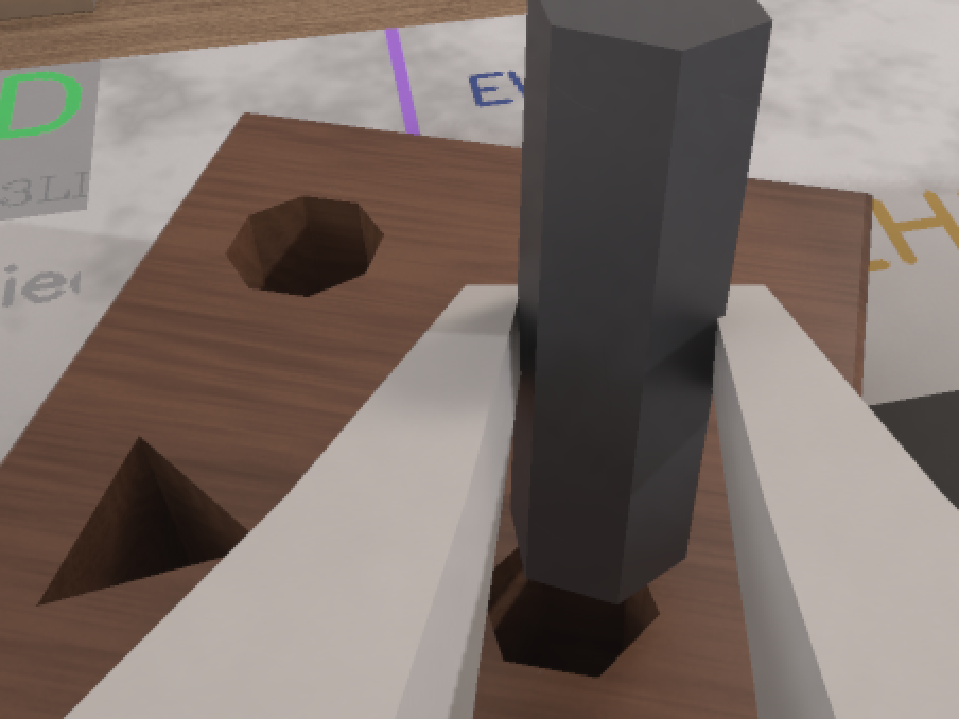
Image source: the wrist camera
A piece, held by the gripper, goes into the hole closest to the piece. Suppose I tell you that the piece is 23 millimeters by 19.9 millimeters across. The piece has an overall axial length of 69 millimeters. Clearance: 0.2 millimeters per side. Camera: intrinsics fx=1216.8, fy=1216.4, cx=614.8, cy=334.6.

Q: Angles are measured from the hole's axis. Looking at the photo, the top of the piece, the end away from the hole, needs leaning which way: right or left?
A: left

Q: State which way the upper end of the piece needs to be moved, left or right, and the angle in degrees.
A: Left, 3 degrees

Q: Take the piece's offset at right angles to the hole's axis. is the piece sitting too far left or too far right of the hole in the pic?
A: too far right

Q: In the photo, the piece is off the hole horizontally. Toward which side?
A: The right side

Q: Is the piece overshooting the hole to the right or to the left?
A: right

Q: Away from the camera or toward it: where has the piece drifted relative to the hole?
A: Away from it

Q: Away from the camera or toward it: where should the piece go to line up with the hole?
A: Toward it

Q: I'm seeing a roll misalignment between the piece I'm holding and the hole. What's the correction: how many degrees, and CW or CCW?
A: 7° CCW

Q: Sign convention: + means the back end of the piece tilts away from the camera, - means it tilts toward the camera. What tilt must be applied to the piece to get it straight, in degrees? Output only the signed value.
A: -8
